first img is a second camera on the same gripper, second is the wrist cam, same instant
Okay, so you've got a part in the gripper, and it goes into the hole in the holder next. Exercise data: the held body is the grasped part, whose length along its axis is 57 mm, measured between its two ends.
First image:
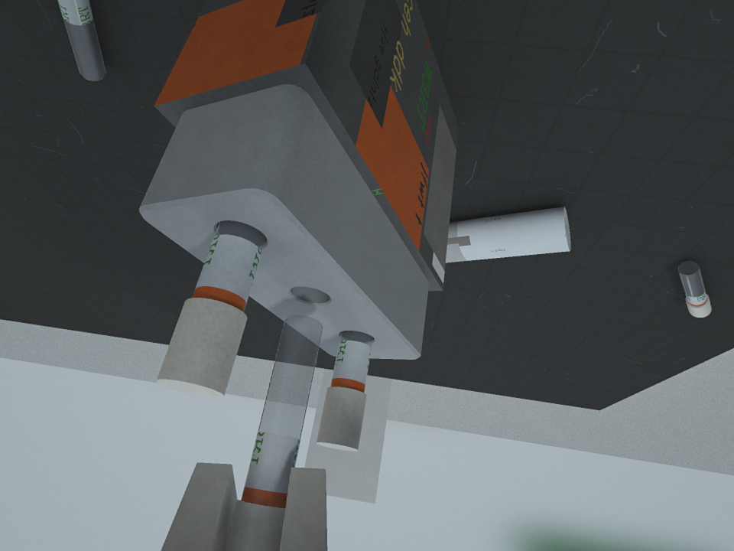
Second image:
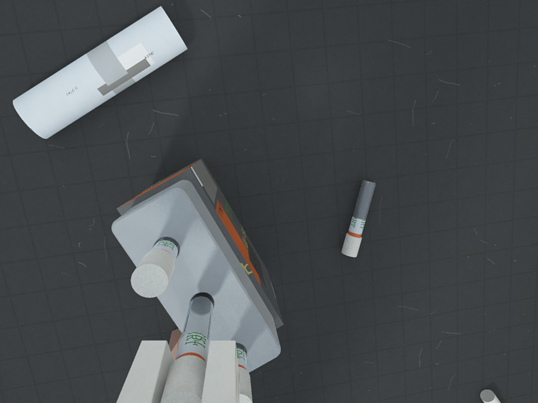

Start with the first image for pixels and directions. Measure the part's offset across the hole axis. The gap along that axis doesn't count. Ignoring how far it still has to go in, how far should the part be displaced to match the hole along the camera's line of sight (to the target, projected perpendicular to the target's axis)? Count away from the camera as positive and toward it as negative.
-2 mm

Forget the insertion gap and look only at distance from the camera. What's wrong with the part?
Too far from the camera.
